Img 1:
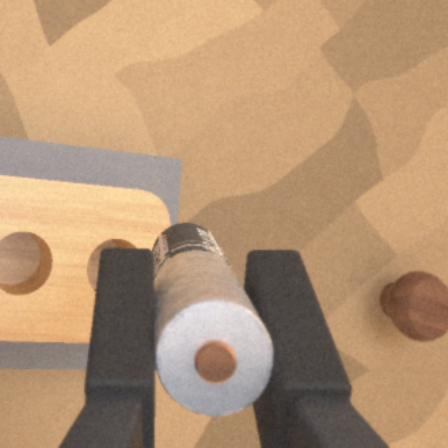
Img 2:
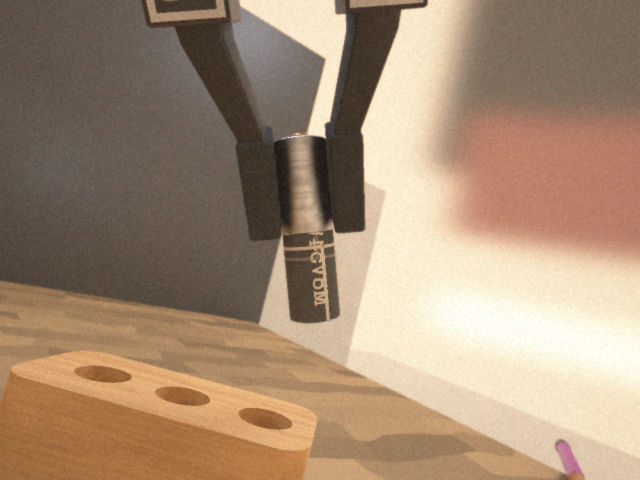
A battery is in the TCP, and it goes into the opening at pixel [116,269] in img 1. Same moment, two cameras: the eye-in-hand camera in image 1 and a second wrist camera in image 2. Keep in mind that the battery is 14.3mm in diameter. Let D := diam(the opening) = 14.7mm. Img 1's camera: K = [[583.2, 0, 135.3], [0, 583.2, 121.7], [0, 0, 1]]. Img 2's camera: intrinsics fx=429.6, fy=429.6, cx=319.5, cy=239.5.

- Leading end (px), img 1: (185, 256)
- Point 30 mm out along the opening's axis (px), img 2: (292, 307)
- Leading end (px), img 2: (315, 317)

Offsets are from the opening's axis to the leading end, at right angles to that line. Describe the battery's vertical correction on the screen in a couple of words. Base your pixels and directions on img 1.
Move it down

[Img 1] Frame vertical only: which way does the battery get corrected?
Toward the bottom

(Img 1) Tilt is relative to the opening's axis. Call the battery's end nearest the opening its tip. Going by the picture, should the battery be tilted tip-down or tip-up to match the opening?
tip-down

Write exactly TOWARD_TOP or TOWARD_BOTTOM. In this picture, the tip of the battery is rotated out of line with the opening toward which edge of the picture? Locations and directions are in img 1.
TOWARD_TOP

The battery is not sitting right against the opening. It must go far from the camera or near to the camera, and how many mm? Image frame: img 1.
Near to the camera, by 5 mm.

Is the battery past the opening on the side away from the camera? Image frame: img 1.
Yes
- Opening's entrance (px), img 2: (265, 418)
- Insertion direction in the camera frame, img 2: [-0.24, 0.97, -0.10]
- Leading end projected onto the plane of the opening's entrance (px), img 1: (141, 247)
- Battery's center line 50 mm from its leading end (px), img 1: (214, 359)
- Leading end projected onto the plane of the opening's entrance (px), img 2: (290, 418)
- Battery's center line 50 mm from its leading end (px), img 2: (299, 139)

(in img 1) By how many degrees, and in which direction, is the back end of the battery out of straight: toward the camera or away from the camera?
15.8°, toward the camera

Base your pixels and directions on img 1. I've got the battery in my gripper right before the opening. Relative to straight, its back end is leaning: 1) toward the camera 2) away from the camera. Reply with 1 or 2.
1
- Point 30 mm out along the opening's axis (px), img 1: (157, 284)
